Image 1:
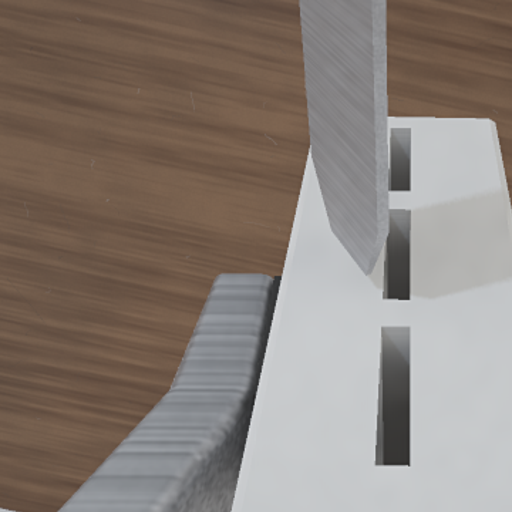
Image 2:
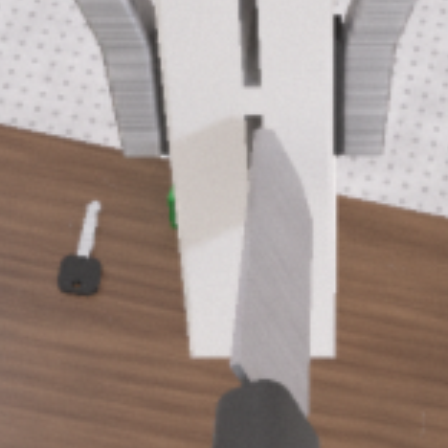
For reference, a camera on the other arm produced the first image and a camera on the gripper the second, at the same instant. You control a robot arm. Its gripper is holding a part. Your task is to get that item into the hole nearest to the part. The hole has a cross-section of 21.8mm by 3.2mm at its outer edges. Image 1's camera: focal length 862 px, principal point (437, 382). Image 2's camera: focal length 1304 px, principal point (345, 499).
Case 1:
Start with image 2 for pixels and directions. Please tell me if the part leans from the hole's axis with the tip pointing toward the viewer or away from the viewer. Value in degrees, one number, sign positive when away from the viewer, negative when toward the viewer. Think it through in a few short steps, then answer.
If it were straight, the part would be seen about 29° from end-on
It's seen about 27° from end-on
Its rear end leans 29 - 27 = 2° toward the viewer, so its tip points away from the viewer
Answer: 2
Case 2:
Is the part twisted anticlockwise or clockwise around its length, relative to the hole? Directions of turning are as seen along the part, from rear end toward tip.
Anticlockwise
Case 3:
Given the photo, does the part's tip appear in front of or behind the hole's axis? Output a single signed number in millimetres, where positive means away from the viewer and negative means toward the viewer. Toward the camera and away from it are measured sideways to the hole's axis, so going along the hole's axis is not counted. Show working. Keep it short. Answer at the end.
Image 2: tip at (285, 155), hole at (256, 170)
Image 1: tip at (350, 251), hole at (397, 250)
Let g be the gap along the axis, d the offset away from image 2's camera, and s the offset to the right in image 2
s ≈ 5.0 mm
In image 2 it looks -3.1 mm out along the axis: 0.5 g + 0.87 d - 0.02 s = -3.1
In image 1 it looks -0.1 mm out along the axis: 0.86 g + 0.5 d + 0.06 s = -0.1
Solving: g = 2.3 mm, d = -4.8 mm
Answer: -4.8
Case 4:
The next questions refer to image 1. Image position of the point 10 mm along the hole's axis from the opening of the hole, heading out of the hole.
(397, 176)
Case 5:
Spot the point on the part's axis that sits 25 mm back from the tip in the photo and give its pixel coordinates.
(340, 37)
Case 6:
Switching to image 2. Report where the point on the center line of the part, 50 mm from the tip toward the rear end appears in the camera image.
(275, 314)
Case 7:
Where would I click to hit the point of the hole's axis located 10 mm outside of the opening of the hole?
(253, 199)
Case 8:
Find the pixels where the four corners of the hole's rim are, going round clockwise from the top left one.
(244, 114), (262, 114), (267, 222), (250, 222)
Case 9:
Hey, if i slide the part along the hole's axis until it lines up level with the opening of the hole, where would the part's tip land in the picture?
(286, 149)
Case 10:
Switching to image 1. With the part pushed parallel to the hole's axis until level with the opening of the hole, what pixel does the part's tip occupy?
(351, 268)
